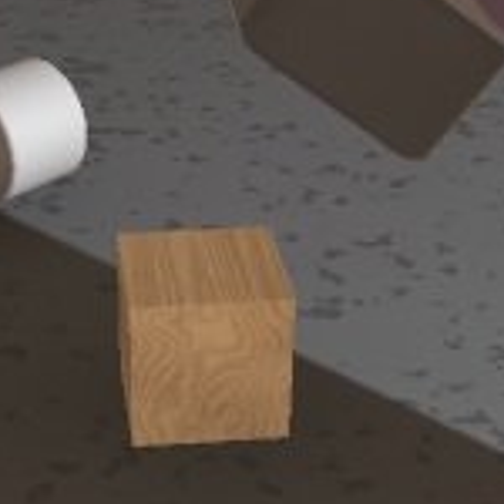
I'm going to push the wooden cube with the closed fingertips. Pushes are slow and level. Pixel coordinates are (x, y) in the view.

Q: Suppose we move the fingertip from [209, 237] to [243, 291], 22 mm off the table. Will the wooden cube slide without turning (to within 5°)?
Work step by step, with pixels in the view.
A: In the view, it goes mostly down.
The center of mass is at [202, 334]. Projected to the push's height, it's at [202, 313].
The push's line passes right of the center of mass.
Pushing down, right of the center of mass, turns it clockwise.
Answer: No.
